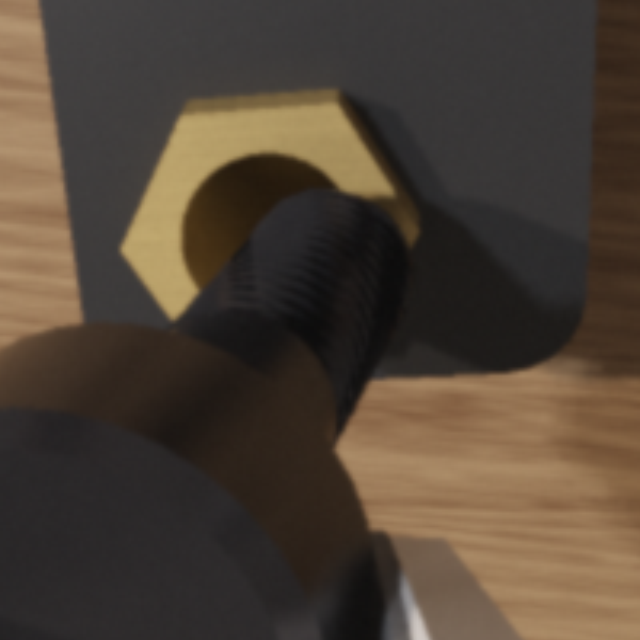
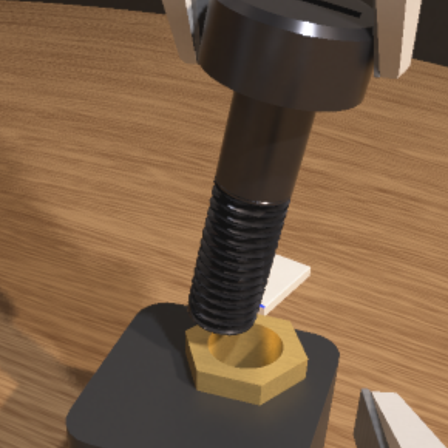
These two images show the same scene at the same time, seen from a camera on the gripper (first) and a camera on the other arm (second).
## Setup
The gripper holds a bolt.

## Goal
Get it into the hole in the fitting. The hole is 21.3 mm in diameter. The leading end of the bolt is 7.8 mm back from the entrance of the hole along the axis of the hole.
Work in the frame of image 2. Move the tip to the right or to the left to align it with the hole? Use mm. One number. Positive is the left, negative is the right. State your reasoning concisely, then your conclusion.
Tip at (221, 313), hole at (245, 344)
Gap along the axis ≈ 7.8 mm
Pushed straight in, it lands at (220, 335)
Its miss has a component of 25.8 px to the left
Scale that way ≈ 3.55 px/mm
Offset = 25.8 / 3.55 = 7.3 mm
Final answer: -7.3

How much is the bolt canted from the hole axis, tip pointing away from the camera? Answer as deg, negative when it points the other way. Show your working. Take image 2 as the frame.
If it were straight, the bolt would be seen about 55° from end-on
It's seen about 50° from end-on
Its rear end leans 55 - 50 = 5° nearer to the camera, so its tip points further from the camera
Final answer: 5

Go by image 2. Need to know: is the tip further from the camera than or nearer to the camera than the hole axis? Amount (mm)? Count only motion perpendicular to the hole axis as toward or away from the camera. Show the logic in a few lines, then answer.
Image 2: tip at (221, 313), hole at (245, 344)
Image 1: tip at (332, 270), hole at (267, 241)
Let g be the gap along the axis, d the offset away from image 2's camera, and s the offset to the right in image 2
s ≈ -7.3 mm
In image 2 it looks 8.2 mm out along the axis: 0.79 g + 0.61 d + 0.01 s = 8.2
In image 1 it looks 1.8 mm out along the axis: 0.32 g + 0.81 d + 0.49 s = 1.8
Solving: g = 7.7 mm, d = 3.6 mm
Final answer: 3.6 mm further

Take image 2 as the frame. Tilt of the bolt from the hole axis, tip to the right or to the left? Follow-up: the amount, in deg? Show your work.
Tip at (221, 313)
50 mm back along its center line: (260, 158)
If it were straight, that would be at (228, 146)
The difference has a component of 32.7 px to the right
At about 4.18 px/mm, that's 32.7 / 4.18 = 7.8 mm
Its rear end leans asin(7.8 / 50) = 9° that way, so its tip points to the left
Final answer: 9 degrees left
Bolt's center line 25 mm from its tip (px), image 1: (281, 344)
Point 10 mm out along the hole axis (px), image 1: (261, 269)
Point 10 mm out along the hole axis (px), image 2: (247, 315)
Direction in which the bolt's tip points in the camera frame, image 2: [-0.17, 0.65, 0.74]
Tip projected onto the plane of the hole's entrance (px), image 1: (334, 248)
